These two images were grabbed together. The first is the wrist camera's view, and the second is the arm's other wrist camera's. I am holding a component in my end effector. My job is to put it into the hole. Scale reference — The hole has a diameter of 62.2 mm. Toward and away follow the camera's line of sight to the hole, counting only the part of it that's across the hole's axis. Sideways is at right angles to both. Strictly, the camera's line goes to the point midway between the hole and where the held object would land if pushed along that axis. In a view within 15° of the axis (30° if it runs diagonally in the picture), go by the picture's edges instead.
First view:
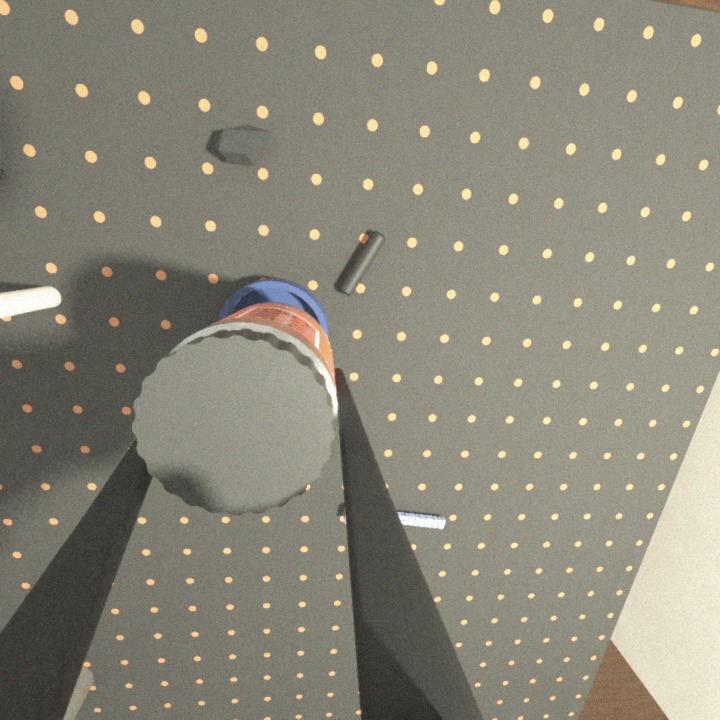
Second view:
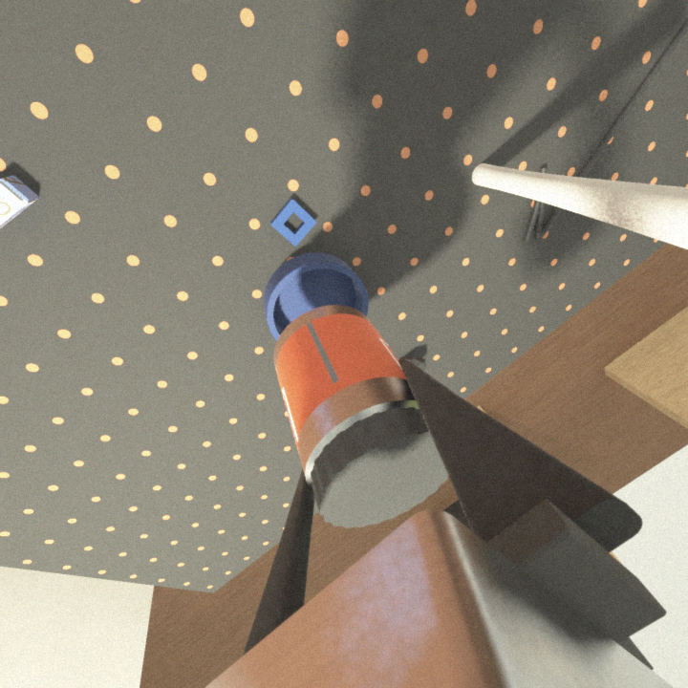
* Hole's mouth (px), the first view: [273, 336]
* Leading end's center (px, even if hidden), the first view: [275, 358]
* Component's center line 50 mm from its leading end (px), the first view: [259, 388]
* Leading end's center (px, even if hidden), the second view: [325, 349]
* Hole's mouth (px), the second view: [319, 312]
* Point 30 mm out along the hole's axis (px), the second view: [331, 335]
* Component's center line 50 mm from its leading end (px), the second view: [356, 411]
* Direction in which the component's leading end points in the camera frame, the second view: [-0.33, -0.57, 0.76]
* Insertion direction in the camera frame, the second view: [-0.29, -0.53, 0.79]
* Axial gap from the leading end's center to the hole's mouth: 39 mm
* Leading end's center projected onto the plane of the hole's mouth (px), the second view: [311, 317]
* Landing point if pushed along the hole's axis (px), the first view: [283, 339]
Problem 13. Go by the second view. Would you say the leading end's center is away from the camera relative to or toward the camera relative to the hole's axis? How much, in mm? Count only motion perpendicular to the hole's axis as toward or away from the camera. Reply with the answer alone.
0 mm
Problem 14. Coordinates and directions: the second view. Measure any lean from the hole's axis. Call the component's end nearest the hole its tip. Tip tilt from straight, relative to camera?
3° toward the camera.
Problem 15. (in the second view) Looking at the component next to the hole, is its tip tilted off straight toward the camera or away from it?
Its tip is tilted off toward the camera.
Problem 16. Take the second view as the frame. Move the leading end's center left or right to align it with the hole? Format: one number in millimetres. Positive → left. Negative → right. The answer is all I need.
-7
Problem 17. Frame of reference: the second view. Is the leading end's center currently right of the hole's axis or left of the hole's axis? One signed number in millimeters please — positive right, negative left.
-7
